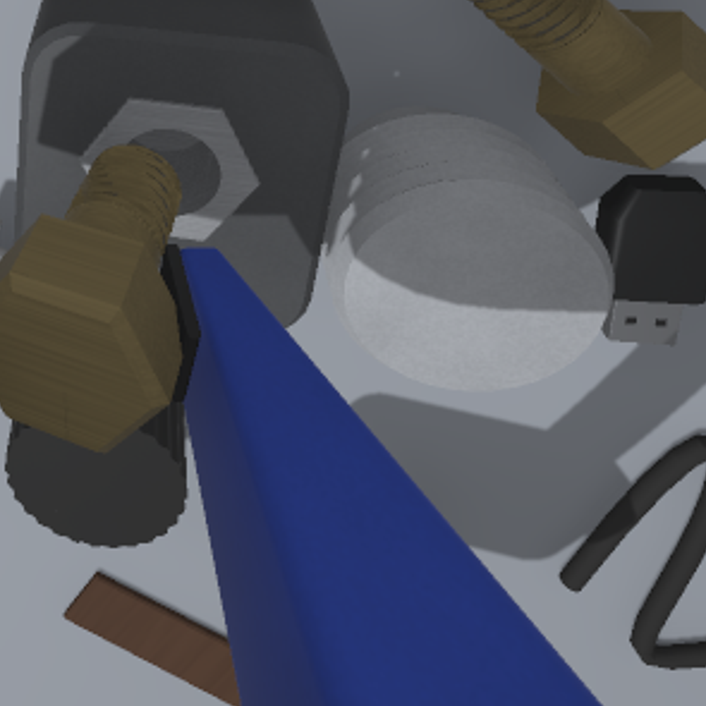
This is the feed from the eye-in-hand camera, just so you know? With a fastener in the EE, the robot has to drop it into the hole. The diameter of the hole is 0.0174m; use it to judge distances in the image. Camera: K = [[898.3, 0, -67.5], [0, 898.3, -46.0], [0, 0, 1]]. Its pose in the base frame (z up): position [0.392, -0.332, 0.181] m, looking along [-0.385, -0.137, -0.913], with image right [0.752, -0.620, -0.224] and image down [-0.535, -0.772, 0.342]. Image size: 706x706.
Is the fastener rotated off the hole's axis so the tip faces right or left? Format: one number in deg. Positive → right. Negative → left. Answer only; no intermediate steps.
12
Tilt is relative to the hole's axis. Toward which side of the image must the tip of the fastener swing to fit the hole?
Left
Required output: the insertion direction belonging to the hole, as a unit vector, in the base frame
[0.00, 0.00, -1.00]
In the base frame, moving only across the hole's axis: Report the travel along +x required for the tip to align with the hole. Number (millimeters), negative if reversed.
5
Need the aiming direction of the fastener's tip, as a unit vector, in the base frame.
[0.18, -0.11, -0.98]
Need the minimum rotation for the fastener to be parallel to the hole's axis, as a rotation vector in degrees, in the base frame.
[7, 10, 0]
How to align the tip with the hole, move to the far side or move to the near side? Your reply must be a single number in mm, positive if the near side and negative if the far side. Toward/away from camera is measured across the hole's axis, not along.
1
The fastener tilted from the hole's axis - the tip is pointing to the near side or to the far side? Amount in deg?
near side, 1 deg
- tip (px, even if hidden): [135, 182]
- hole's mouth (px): [167, 173]
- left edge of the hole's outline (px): [115, 170]
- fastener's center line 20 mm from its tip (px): [104, 256]
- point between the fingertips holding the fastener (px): [62, 277]
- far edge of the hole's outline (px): [167, 216]
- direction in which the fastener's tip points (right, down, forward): [0.43, -0.34, 0.84]
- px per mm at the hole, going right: 6.1
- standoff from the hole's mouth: 2 mm
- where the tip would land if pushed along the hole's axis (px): [136, 175]
